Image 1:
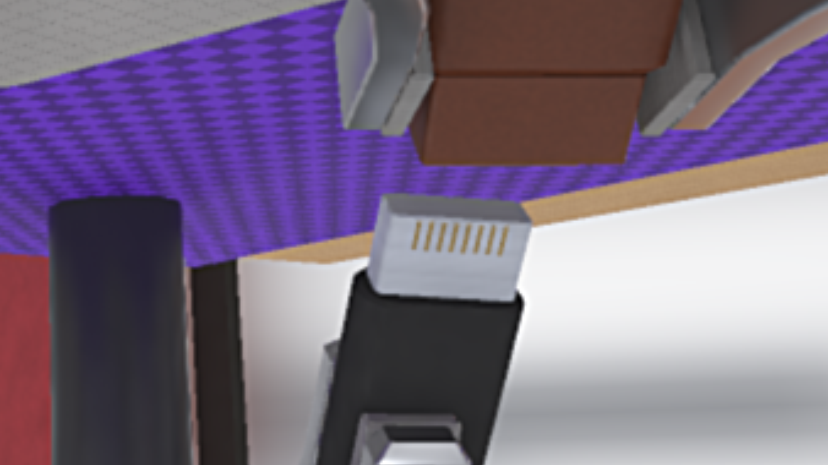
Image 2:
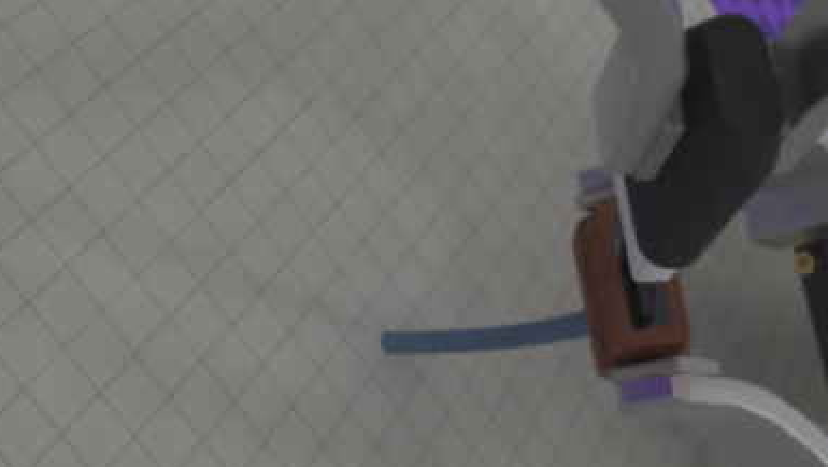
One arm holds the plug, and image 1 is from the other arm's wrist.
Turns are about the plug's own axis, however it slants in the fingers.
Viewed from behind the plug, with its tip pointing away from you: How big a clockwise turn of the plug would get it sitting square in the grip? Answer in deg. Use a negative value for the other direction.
3

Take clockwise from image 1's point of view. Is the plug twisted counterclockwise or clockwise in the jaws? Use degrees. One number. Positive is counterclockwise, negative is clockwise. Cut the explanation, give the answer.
-3

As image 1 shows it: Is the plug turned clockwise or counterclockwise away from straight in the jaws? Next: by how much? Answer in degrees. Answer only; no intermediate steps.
3° clockwise
